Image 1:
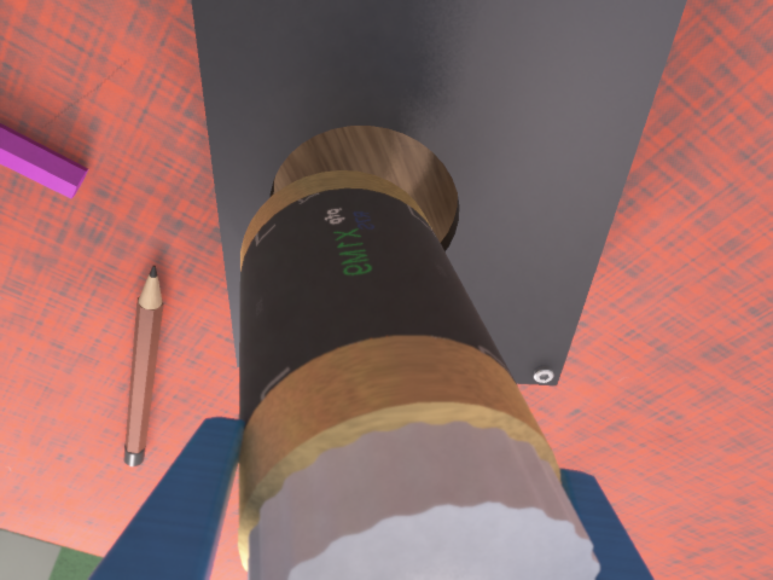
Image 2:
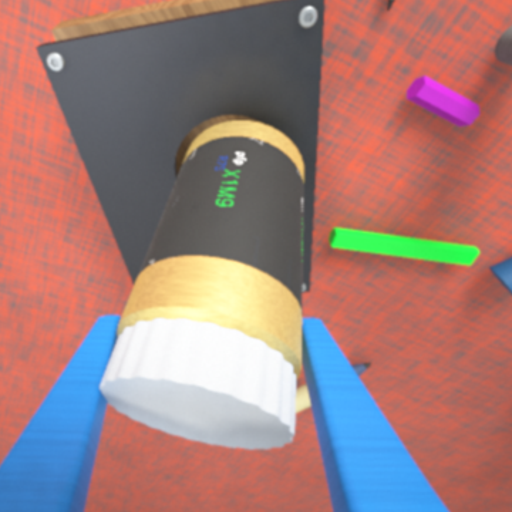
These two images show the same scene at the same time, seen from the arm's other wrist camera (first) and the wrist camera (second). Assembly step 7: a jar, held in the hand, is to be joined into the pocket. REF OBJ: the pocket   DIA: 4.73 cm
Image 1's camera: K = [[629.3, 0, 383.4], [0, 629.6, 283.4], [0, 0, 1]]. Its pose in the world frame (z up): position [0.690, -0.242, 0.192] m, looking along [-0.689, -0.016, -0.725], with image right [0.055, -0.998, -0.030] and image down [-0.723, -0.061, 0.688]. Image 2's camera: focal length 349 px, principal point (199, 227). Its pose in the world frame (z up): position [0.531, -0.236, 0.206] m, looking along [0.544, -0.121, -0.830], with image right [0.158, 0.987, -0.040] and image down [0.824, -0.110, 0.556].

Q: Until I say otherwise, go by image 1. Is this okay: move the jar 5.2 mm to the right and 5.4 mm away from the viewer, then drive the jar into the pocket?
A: Not yet. That move goes the wrong way. Tilt the jar's rear end 11° to the left and 7° away from the viewer, pivoting on its leading end. Shift the jar 5.2 mm to the right and 5.4 mm toward the viewer. Then push it straight in.
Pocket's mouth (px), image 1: (364, 214)
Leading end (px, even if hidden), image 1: (338, 257)
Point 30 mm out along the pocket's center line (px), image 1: (357, 290)
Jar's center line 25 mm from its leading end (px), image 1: (353, 316)
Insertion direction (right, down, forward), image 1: [0.03, -0.62, 0.78]
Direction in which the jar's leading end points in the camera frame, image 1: [-0.18, -0.53, 0.83]
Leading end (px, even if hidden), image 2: (243, 170)
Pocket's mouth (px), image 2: (229, 169)
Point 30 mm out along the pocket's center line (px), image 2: (232, 210)
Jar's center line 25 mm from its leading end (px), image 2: (234, 215)
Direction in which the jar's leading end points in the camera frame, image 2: [0.21, -0.72, 0.66]
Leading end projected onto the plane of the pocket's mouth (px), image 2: (241, 156)
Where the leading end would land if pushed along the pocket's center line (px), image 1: (341, 229)
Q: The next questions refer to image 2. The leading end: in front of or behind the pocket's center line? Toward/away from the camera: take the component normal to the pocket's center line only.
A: In front
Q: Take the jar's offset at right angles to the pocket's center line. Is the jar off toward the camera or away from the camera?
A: toward the camera
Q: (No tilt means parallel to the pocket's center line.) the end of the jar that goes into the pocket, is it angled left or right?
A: right
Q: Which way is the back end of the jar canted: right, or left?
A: It's canted left.
